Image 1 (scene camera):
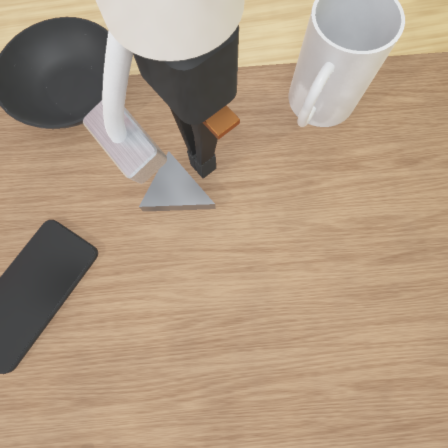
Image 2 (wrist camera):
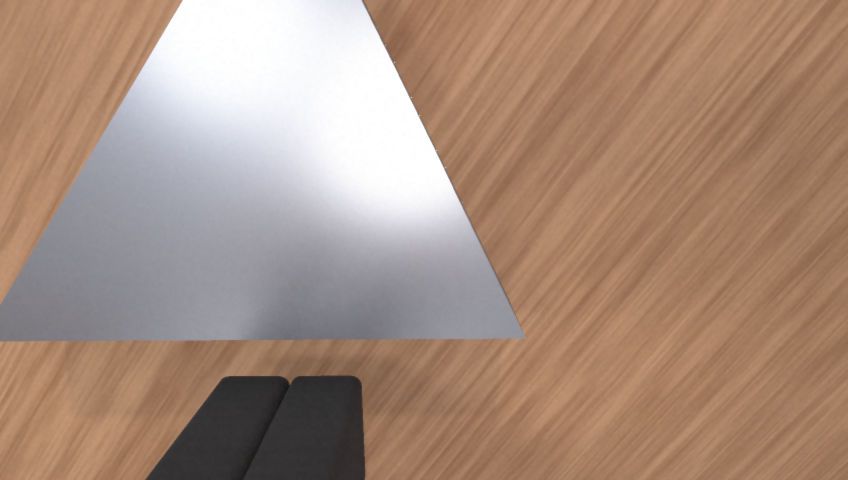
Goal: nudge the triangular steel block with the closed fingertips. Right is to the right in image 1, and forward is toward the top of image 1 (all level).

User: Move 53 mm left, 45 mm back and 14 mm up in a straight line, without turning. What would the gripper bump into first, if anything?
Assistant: The triangular steel block
